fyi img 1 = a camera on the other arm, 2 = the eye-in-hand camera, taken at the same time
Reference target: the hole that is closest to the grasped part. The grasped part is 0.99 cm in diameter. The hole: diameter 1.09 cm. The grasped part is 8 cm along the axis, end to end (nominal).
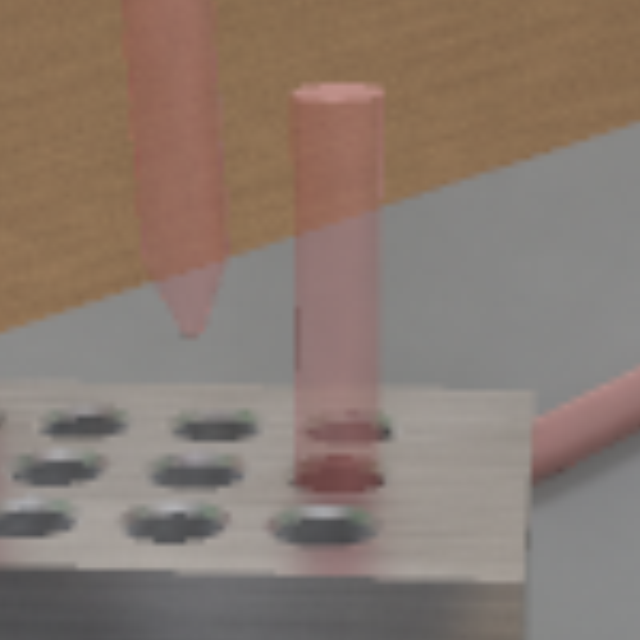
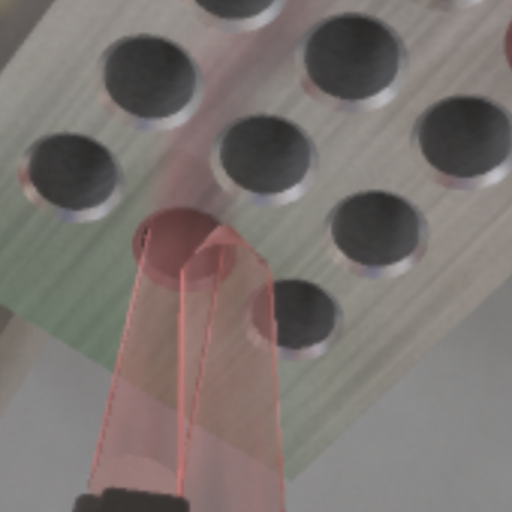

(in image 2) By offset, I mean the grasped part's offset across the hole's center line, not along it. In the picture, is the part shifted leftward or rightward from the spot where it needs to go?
It's shifted leftward.
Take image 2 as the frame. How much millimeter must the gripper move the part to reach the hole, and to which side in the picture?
3 mm to the right
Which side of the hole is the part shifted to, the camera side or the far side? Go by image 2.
The camera side, 1 mm.
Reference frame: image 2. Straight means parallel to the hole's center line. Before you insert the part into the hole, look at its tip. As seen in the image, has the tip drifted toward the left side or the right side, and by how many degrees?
The left side, 7 degrees
